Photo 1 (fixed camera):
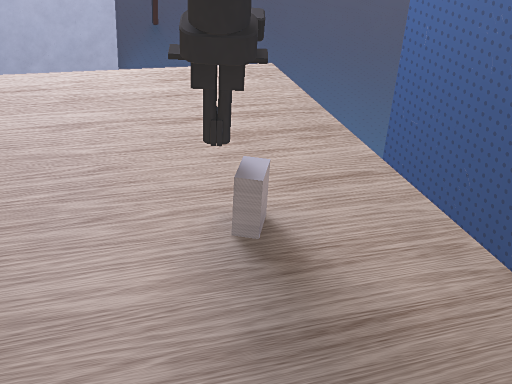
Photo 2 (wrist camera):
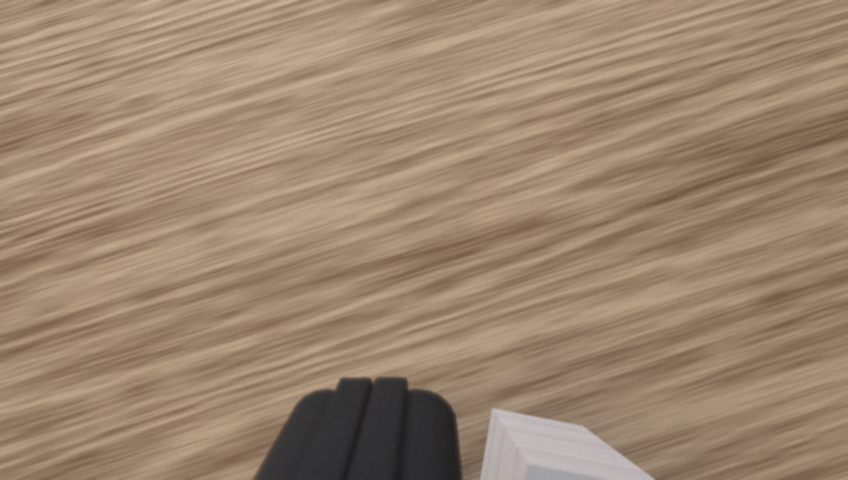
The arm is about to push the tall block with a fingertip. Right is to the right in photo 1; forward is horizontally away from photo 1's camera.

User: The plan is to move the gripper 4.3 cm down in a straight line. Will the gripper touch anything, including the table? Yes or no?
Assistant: No
